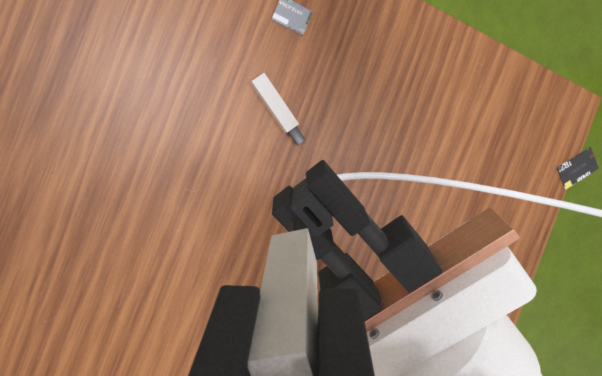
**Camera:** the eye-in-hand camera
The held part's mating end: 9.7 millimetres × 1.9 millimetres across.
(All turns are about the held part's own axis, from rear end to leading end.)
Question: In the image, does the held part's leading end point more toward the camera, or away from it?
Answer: away
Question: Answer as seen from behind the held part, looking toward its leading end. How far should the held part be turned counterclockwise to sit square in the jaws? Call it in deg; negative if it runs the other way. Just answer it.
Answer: -15
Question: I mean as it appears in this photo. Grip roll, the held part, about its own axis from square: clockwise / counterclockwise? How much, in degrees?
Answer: 15° counterclockwise
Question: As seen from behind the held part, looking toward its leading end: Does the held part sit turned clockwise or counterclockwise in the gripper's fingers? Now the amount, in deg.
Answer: 15° counterclockwise
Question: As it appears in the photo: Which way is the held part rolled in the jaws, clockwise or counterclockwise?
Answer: counterclockwise
